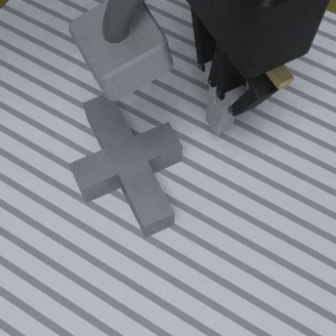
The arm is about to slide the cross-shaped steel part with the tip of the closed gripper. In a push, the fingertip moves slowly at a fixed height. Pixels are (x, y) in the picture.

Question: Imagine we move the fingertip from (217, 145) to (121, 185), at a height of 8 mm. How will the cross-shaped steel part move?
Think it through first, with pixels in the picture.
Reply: In the picture, it goes mostly left.
The center of mass is at (127, 162).
The push's line passes below the center of mass.
Pushing left, below the center of mass, turns it clockwise.
Answer: It slides, and turns clockwise by about 20° (seen from above).
